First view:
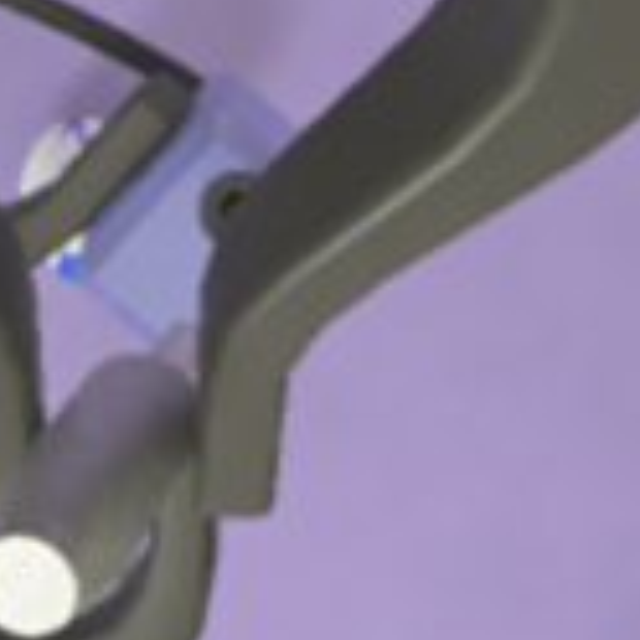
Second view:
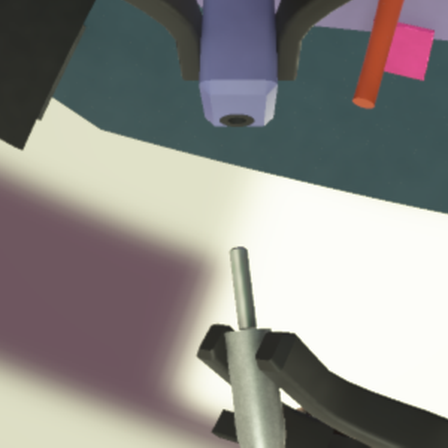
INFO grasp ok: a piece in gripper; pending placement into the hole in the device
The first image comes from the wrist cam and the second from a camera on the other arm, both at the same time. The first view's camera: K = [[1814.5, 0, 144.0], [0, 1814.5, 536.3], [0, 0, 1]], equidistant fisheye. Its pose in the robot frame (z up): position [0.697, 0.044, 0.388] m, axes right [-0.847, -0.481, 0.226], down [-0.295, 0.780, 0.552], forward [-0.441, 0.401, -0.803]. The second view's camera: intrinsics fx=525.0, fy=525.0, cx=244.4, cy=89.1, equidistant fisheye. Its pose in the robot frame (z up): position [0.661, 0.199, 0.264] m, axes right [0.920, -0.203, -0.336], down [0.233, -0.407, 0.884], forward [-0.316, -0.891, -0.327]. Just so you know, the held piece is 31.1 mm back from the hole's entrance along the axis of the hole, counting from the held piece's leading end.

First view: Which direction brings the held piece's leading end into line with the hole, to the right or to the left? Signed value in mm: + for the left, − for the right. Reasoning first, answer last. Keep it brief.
Tip at (189, 340), hole at (240, 211)
Gap along the axis ≈ 31.1 mm
Pushed straight in, it lands at (206, 241)
Its miss has a component of 29.7 px to the left
Scale that way ≈ 10.14 px/mm
Offset = 29.7 / 10.14 = 2.9 mm
Answer: -2.9
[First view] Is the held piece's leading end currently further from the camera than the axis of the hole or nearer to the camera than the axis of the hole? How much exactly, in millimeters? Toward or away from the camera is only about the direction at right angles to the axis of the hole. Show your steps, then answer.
The first view: tip at (189, 340), hole at (240, 211)
The second view: tip at (238, 248), hole at (236, 120)
Let g be the gap along the axis, d the offset away from the first view's camera, and s the offset to the right in the first view
s ≈ -2.9 mm
In the first view it looks 11.1 mm out along the axis: 0.25 g + 0.97 d + 0.03 s = 11.1
In the second view it looks 27.4 mm out along the axis: 0.93 g - 0.3 d + 0.2 s = 27.4
Solving: g = 31.2 mm, d = 3.5 mm
Answer: Further, 3.5 mm
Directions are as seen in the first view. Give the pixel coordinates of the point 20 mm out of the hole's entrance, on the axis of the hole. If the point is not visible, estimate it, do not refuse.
(234, 267)
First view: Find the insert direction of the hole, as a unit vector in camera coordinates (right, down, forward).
[0.08, -0.42, 0.91]
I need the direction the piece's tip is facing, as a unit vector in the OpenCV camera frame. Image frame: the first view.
[0.23, -0.40, 0.89]
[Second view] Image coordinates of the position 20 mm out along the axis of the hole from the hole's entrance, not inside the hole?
(236, 202)
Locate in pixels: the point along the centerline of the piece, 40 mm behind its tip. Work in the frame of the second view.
(261, 433)
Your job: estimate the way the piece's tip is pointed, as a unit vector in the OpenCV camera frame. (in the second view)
[-0.12, -0.86, 0.49]
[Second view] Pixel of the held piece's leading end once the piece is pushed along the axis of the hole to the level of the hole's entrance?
(238, 113)
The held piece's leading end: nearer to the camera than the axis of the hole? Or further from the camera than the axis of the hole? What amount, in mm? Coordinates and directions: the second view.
Nearer, 4.6 mm
